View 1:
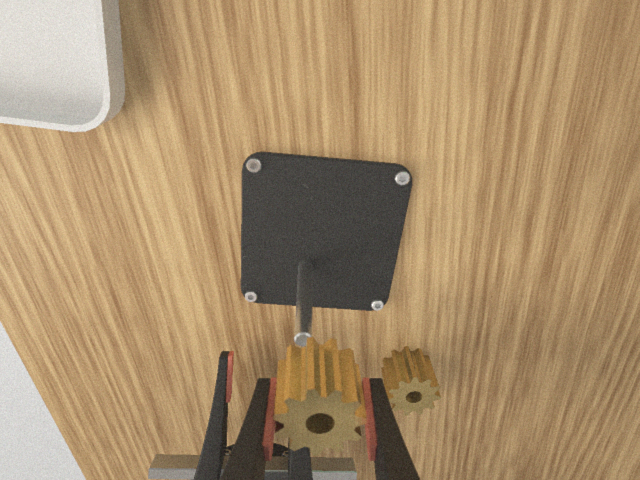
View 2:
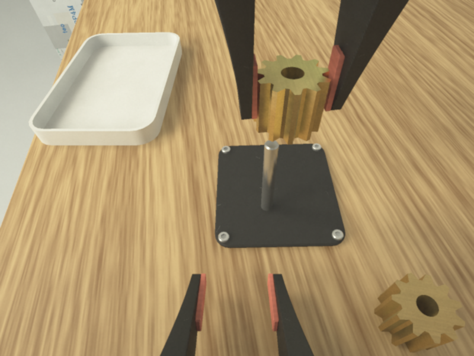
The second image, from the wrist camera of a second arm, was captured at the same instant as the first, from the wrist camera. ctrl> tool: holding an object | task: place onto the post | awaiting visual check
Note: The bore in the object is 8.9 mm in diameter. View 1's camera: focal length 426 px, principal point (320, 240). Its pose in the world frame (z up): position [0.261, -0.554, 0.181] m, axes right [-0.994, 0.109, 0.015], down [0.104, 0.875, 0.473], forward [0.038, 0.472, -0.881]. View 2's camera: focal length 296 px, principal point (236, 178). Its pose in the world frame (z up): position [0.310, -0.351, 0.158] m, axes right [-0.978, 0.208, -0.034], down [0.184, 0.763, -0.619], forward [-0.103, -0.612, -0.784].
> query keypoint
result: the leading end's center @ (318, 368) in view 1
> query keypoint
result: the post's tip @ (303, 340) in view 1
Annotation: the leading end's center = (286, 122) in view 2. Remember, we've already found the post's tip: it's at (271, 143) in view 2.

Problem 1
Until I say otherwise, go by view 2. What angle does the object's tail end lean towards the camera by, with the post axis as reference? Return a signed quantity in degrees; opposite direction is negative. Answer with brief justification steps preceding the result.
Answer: If it were straight, the object would be seen about 49° from end-on
It's seen about 52° from end-on
Its tail end leans 52 - 49 = 3° farther from the camera, so its leading end points closer to the camera
Answer: -3
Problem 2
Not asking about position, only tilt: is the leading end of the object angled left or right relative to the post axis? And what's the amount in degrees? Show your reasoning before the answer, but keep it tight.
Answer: Leading end at (286, 122)
20 mm back along its center line: (291, 80)
If it were straight, that would be at (291, 81)
The difference has a component of 0.3 px right
At about 2.64 px/mm, that's 0.3 / 2.64 = 0.1 mm
Its tail end leans asin(0.1 / 20) = 0° that way
Answer: 0°
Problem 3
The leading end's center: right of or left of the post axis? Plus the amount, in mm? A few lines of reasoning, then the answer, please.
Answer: Leading end at (286, 122), post at (271, 143)
Gap along the axis ≈ 13.5 mm
Pushed straight on, it lands at (283, 144)
Its miss has a component of 11.7 px right
Scale that way ≈ 2.13 px/mm
Offset = 11.7 / 2.13 = 5.5 mm
Answer: right, 5.5 mm
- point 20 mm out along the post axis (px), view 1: (302, 381)
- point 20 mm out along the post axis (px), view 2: (274, 109)
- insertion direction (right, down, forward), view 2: [0.03, 0.62, 0.78]
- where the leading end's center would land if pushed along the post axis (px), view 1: (317, 342)
